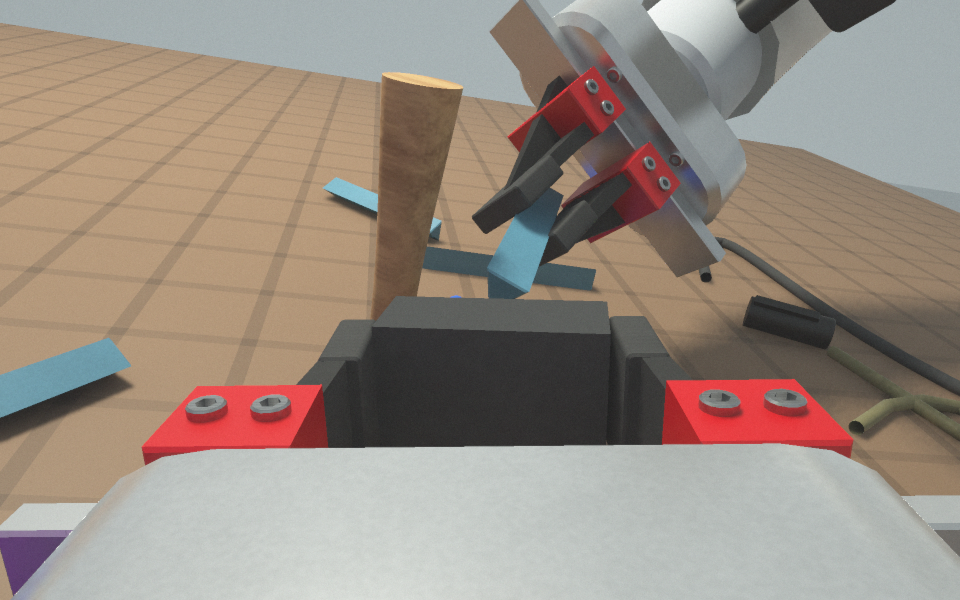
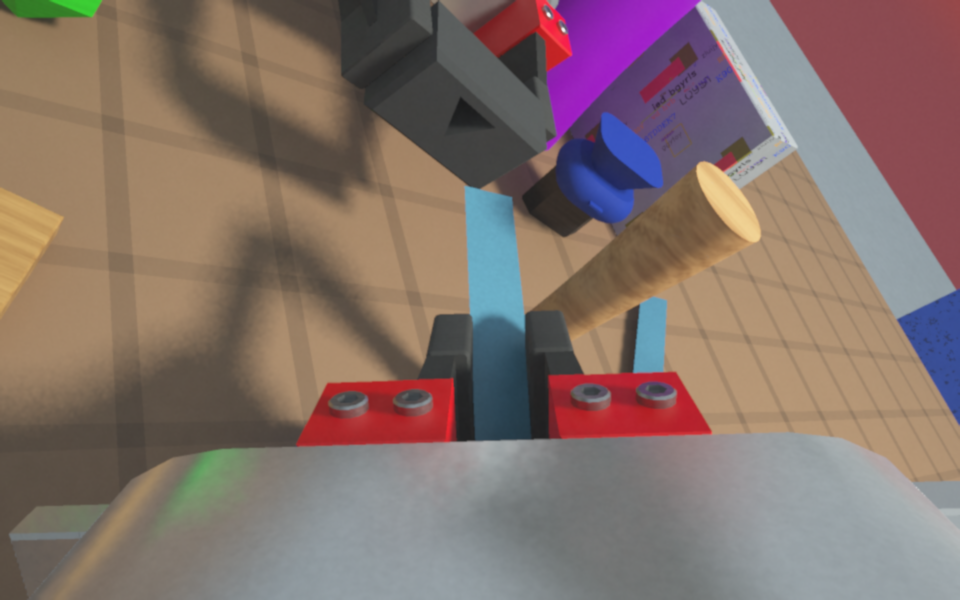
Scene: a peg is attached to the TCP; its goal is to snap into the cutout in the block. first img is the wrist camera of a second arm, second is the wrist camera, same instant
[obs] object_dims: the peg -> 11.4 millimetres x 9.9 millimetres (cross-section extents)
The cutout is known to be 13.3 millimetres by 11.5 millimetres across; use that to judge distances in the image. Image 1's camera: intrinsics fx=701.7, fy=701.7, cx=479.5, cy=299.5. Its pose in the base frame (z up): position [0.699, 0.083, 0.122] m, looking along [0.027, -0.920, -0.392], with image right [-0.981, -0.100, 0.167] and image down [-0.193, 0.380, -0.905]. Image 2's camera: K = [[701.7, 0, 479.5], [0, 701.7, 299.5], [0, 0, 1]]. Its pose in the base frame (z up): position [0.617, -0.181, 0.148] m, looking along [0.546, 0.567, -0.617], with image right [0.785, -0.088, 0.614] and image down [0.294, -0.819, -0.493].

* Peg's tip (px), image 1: [501, 291]
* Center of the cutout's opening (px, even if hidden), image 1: [508, 335]
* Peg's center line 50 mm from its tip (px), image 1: [530, 225]
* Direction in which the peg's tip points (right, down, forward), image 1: [-0.20, 0.40, -0.89]
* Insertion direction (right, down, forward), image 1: [-0.14, 0.31, -0.94]
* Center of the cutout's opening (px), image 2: [466, 120]
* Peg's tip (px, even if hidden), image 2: [483, 200]
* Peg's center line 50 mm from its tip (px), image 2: [495, 381]
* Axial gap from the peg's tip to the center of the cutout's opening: 24.4 mm
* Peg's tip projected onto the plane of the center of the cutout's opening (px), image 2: [482, 126]
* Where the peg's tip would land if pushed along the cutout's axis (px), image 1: [488, 327]
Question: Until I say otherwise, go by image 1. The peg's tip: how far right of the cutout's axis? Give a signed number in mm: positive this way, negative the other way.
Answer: -4.3
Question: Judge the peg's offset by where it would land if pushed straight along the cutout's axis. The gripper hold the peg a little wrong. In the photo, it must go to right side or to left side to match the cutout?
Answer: Right side
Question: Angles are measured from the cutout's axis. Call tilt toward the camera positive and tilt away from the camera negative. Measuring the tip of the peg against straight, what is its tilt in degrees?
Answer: -7°
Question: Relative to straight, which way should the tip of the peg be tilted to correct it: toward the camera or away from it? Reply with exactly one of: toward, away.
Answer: toward
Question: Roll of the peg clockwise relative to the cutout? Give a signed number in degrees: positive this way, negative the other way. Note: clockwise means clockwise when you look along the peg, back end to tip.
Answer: -30
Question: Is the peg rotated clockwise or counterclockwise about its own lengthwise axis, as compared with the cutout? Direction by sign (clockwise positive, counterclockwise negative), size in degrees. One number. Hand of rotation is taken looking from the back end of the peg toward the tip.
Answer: -30
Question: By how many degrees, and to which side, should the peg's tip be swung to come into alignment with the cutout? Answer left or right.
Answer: 2 degrees, right
